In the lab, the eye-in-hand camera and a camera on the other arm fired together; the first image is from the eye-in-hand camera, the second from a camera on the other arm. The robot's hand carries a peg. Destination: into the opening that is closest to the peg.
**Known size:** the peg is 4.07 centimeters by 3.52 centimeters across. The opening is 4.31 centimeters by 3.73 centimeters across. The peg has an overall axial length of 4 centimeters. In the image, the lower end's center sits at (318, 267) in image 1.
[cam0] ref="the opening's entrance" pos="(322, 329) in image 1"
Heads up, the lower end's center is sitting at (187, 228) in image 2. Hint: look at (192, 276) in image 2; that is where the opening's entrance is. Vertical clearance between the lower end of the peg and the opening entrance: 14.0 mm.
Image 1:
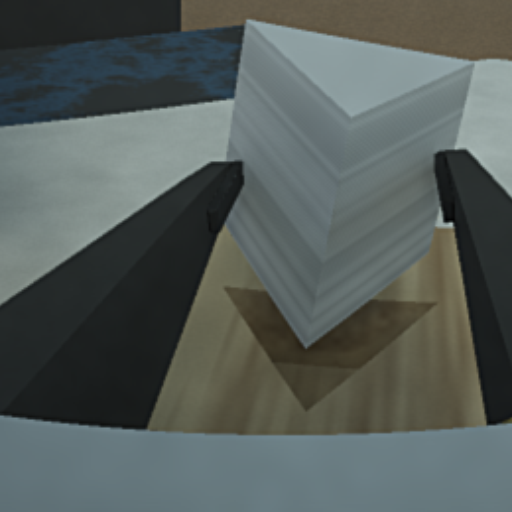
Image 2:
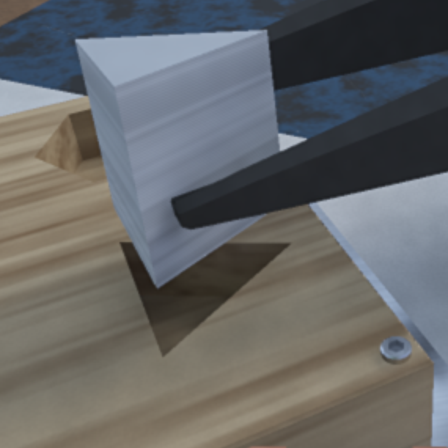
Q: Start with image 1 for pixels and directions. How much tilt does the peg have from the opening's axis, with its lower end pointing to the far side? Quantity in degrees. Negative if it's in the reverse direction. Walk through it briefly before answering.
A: If it were straight, the peg would be seen about 61° from end-on
It's seen about 57° from end-on
Its top leans 61 - 57 = 4° to the near side, so its lower end points to the far side
Final answer: 4
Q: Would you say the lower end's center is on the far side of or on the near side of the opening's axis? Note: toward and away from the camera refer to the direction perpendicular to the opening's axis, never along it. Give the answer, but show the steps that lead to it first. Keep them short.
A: Image 1: lower end at (318, 267), opening at (322, 329)
Image 2: lower end at (187, 228), opening at (192, 276)
Let g be the gap along the axis, d the offset away from image 1's camera, and s the offset to the right in image 1
s ≈ -1.1 mm
In image 1 it looks 11.2 mm out along the axis: 0.83 g + 0.56 d = 11.2
In image 2 it looks 1.1 mm across the axis (right is positive): -0.97 d - 0.23 s = 1.1
Solving: g = 14.1 mm, d = -0.9 mm
Final answer: Near side
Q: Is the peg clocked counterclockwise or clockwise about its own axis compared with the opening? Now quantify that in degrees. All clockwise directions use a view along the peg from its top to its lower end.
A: Counterclockwise, 2°
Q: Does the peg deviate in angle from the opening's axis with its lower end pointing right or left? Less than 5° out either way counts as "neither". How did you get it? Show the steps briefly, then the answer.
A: Lower end at (318, 267)
30 mm back along its center line: (347, 116)
If it were straight, that would be at (322, 109)
The difference has a component of 25.0 px right
At about 6.1 px/mm, that's 25.0 / 6.1 = 4.1 mm
Its top leans asin(4.1 / 30) = 8° that way, so its lower end points left
Final answer: Left
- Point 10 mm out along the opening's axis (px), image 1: (323, 284)
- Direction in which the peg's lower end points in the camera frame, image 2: [0.06, 0.89, 0.45]
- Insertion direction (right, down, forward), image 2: [0.05, 0.81, 0.58]
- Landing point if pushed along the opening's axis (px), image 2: (197, 277)
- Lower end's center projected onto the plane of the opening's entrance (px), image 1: (316, 332)
